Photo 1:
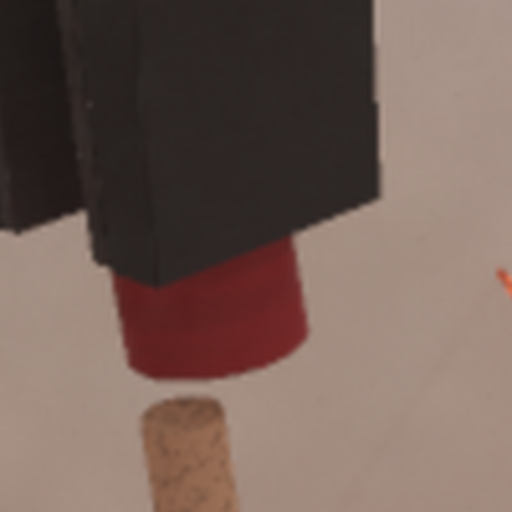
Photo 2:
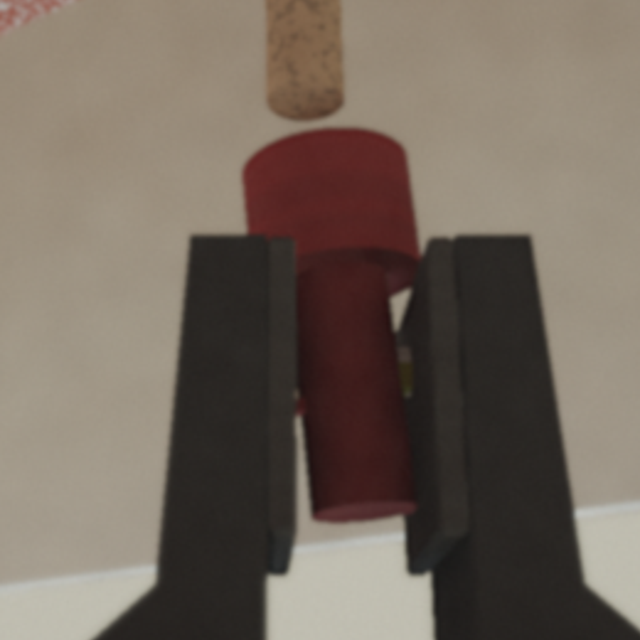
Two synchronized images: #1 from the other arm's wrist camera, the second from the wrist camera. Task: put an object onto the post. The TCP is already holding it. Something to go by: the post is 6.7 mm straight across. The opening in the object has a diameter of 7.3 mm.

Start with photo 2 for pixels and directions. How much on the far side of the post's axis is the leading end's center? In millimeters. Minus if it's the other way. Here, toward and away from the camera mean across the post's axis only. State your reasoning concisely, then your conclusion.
Photo 2: leading end at [323, 165], post at [305, 101]
Photo 1: leading end at [218, 348], post at [181, 414]
Let g be the gap along the axis, d the offset away from photo 2's camera, and s the offset to the right in photo 2
s ≈ 1.4 mm
In photo 2 it looks 5.6 mm out along the axis: 0.86 g + 0.51 d = 5.6
In photo 1 it looks 3.8 mm across the axis (right is positive): 0.79 d - 0.61 s = 3.8
Solving: g = 3.0 mm, d = 5.9 mm
Final answer: 5.9
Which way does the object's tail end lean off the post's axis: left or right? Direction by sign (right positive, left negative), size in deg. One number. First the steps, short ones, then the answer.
Leading end at [323, 165]
30 mm back along its center line: [362, 497]
If it were straight, that would be at [333, 497]
The difference has a component of 29.0 px right
At about 12.37 px/mm, that's 29.0 / 12.37 = 2.3 mm
Its tail end leans asin(2.3 / 30) = 4° that way, so its leading end points left
Final answer: 4
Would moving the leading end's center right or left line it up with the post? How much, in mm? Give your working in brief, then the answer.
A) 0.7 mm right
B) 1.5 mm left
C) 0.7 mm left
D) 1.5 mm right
Leading end at [323, 165], post at [305, 101]
Gap along the axis ≈ 3.0 mm
Pushed straight on, it lands at [323, 135]
Its miss has a component of 16.6 px right
Scale that way ≈ 11.44 px/mm
Offset = 16.6 / 11.44 = 1.5 mm
Final answer: B
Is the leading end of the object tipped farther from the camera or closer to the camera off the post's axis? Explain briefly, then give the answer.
If it were straight, the object would be seen about 62° from end-on
It's seen about 64° from end-on
Its tail end leans 64 - 62 = 2° farther from the camera, so its leading end points closer to the camera
Final answer: closer
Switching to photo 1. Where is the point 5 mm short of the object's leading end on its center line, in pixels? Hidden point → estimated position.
[208, 289]
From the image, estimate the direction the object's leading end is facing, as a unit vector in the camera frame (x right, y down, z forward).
[0.17, 0.96, 0.22]
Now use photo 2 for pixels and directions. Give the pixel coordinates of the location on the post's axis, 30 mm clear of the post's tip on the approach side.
[313, 442]
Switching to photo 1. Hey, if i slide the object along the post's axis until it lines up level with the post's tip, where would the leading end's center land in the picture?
[223, 382]
